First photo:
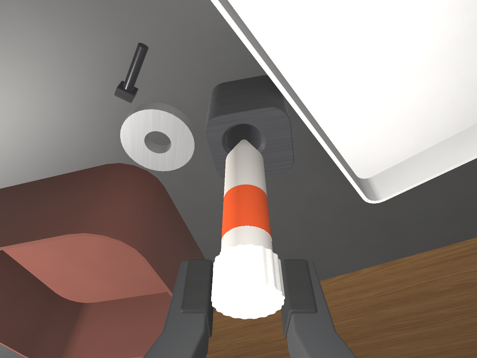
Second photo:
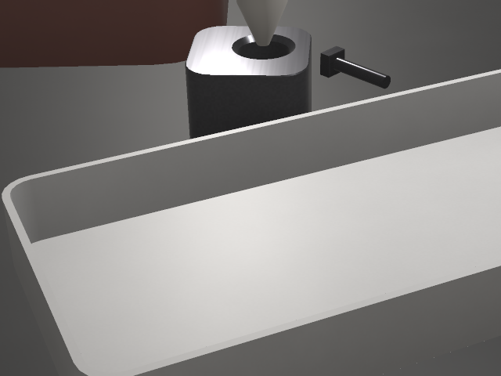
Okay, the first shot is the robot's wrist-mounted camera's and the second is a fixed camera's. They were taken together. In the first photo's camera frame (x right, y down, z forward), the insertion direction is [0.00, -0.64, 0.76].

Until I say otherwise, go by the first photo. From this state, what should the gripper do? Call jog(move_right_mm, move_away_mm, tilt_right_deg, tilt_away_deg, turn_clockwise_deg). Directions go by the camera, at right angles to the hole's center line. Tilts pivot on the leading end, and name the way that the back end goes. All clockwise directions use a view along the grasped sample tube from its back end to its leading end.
jog(0.0, -0.2, 0, 0, 0)
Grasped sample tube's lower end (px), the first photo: (244, 143)
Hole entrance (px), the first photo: (244, 141)
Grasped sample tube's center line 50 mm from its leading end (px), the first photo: (245, 213)
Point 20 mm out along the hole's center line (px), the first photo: (244, 165)
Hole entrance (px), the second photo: (263, 46)
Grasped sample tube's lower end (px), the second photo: (263, 43)
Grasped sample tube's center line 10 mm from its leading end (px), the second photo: (262, 17)
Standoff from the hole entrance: 1.0 mm
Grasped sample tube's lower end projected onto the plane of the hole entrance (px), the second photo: (263, 46)
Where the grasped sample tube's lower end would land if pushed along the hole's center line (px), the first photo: (244, 142)
